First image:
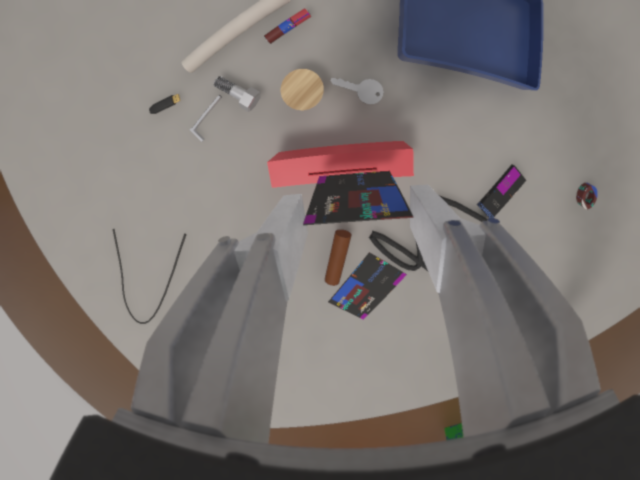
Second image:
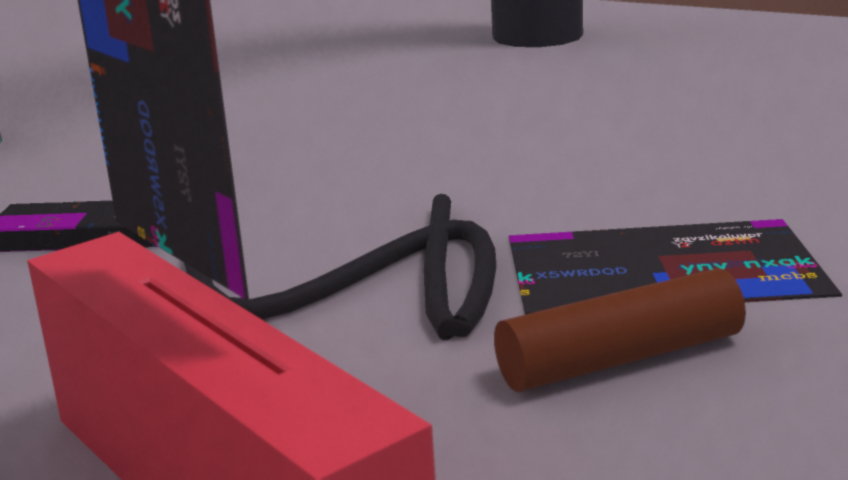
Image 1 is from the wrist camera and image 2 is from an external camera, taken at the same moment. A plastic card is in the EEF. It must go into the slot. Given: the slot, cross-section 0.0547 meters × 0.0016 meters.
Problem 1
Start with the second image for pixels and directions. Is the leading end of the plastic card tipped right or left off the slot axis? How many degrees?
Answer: 0°
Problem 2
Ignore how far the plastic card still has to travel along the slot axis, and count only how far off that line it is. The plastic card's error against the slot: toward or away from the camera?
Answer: Away
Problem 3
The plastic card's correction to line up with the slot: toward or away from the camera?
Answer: Toward
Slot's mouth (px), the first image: (342, 171)
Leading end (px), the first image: (354, 173)
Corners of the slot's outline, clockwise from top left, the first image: (309, 173), (375, 167), (375, 169), (309, 175)
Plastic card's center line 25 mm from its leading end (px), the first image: (355, 183)
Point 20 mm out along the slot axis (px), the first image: (342, 178)
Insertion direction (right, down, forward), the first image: [0.09, -0.48, 0.87]
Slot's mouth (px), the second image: (208, 321)
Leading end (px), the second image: (177, 257)
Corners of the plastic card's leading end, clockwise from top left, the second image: (119, 224), (122, 223), (245, 296), (241, 298)
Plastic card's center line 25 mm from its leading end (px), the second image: (158, 137)
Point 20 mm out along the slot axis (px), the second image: (194, 227)
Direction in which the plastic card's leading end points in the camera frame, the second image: [0.06, 0.92, 0.39]
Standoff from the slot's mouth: 11 mm
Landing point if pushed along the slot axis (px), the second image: (184, 307)
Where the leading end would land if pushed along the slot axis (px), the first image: (354, 169)
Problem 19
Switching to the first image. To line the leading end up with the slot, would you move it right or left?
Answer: Left
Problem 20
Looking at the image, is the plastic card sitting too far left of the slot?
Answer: No
